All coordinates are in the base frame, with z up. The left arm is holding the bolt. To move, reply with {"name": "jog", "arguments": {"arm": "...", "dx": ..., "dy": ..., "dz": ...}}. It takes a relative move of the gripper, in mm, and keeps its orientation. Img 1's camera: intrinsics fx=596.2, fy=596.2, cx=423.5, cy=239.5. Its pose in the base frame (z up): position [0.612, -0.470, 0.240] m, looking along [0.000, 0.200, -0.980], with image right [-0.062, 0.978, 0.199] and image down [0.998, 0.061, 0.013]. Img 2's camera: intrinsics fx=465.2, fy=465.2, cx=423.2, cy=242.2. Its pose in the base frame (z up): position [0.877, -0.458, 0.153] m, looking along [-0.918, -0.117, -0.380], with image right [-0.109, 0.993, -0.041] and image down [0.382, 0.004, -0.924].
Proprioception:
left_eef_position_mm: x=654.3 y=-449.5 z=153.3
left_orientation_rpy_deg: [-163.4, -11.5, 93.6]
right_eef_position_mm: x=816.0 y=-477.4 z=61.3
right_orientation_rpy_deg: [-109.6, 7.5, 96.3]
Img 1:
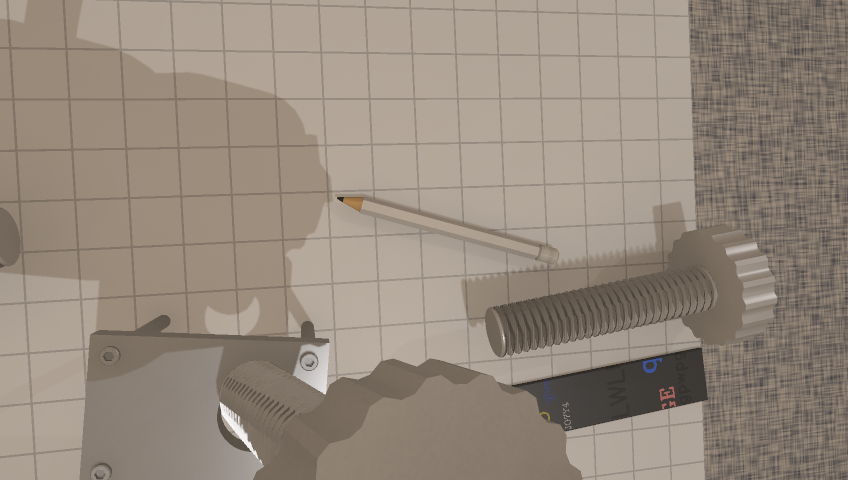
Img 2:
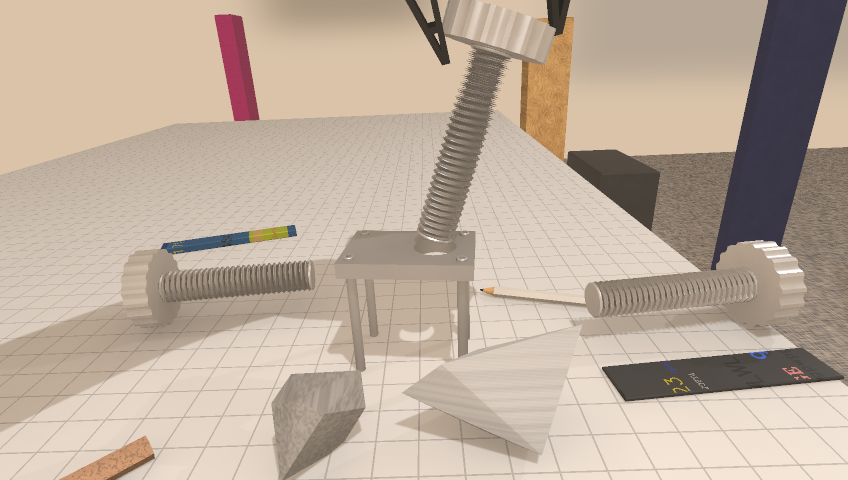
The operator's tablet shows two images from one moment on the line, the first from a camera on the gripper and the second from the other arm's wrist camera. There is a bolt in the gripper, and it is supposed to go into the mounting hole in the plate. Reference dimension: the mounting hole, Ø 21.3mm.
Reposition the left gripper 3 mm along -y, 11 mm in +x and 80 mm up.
{"name": "jog", "arguments": {"arm": "left", "dx": 11.0, "dy": -3.0, "dz": 80.0}}
